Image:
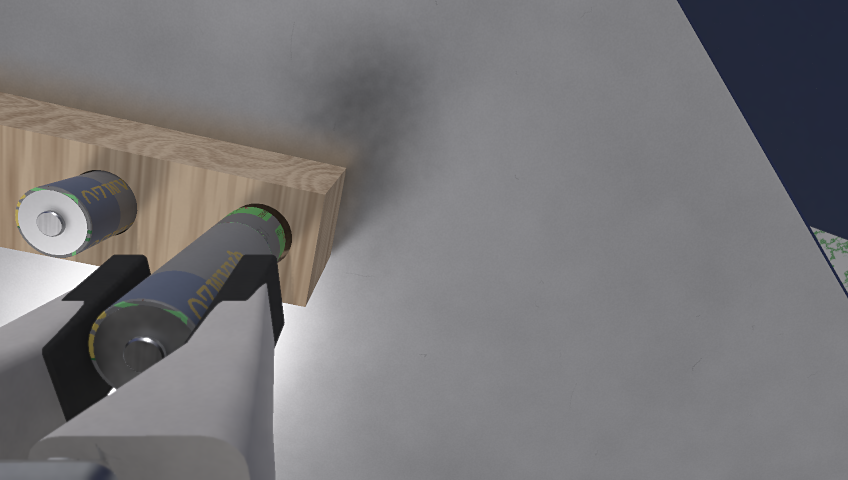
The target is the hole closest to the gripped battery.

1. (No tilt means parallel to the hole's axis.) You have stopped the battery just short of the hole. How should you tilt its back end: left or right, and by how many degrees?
Left, 2°
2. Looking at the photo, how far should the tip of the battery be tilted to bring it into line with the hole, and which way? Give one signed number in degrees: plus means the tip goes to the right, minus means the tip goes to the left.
2°
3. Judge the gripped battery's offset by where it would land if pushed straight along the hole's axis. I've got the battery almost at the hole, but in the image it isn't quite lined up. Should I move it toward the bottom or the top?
bottom
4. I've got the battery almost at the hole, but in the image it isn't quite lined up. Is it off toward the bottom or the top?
top
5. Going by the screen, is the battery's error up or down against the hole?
The error is up on the screen.
